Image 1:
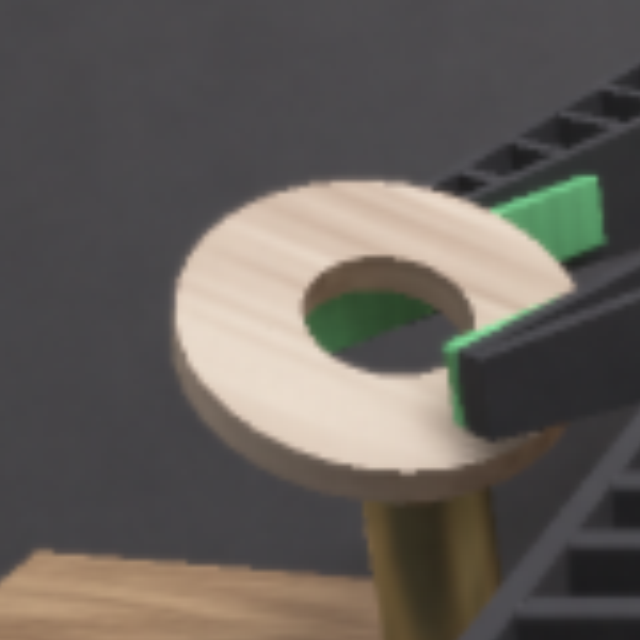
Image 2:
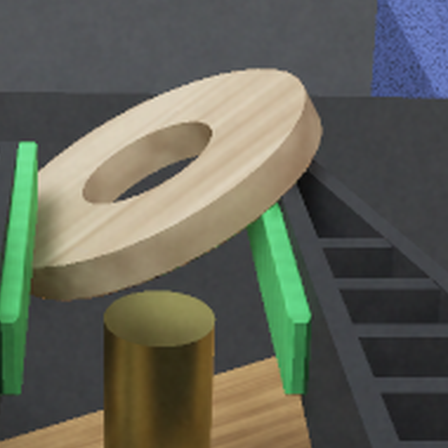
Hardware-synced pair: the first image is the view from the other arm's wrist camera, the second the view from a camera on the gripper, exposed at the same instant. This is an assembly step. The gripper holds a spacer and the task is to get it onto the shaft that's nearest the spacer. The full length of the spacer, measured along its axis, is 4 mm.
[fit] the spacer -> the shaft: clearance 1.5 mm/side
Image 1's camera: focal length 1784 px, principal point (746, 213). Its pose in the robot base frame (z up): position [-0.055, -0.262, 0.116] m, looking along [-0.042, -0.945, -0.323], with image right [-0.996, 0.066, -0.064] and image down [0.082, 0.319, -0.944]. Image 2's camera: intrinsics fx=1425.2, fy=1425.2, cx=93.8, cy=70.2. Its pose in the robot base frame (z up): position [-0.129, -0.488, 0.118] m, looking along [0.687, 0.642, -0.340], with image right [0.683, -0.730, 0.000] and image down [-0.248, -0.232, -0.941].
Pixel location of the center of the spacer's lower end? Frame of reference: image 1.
(383, 348)
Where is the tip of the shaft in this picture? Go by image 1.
(424, 474)
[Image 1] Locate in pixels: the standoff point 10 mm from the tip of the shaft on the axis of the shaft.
(410, 370)
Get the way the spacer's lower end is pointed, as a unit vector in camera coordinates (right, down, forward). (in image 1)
[-0.26, 0.75, 0.61]
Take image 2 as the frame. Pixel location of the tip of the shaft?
(159, 317)
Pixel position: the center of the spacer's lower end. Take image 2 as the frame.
(164, 195)
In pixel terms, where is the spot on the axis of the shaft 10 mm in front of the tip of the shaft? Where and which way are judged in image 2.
(160, 229)
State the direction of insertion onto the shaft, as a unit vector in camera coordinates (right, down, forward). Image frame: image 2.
[0.00, 0.94, 0.34]
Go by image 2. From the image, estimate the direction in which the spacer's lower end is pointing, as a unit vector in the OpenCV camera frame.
[0.46, 0.84, 0.28]
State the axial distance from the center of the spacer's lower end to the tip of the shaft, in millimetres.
12.7 mm
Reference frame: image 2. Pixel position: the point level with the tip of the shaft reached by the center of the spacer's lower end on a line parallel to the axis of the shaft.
(162, 307)
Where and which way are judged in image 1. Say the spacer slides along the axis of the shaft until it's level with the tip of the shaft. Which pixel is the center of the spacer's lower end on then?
(401, 482)
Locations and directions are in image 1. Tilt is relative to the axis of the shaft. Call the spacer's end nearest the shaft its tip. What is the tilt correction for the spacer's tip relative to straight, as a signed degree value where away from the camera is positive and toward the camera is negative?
-24°
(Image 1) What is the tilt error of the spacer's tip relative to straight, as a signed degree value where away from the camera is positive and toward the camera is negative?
+24°
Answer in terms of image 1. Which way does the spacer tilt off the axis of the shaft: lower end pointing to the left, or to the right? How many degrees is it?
left, 13°
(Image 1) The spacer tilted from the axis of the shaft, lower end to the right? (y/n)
no
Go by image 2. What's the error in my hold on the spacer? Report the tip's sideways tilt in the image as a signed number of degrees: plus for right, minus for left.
28°
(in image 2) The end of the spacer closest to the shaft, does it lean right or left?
It leans right.
